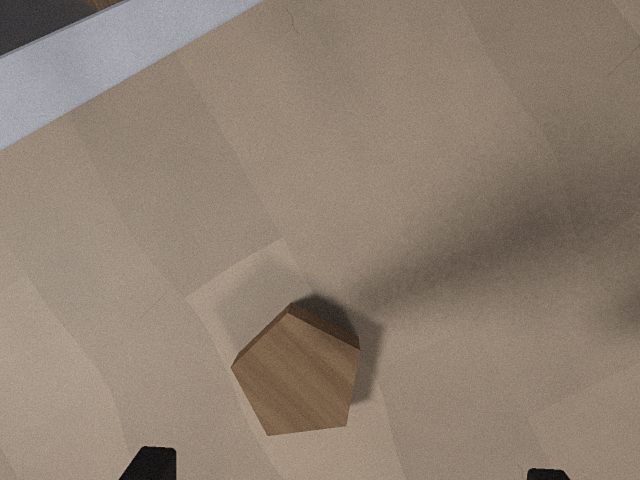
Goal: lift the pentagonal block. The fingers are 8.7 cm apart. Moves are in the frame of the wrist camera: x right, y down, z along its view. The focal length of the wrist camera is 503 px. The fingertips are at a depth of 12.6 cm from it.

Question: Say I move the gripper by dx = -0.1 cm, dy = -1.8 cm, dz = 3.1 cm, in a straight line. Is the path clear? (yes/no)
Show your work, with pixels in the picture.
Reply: Path of the gripper's tip: [349, 477] to [341, 372]
Height above the table: 8.0 cm to 4.6 cm
Nothing is in the way.
Answer: yes
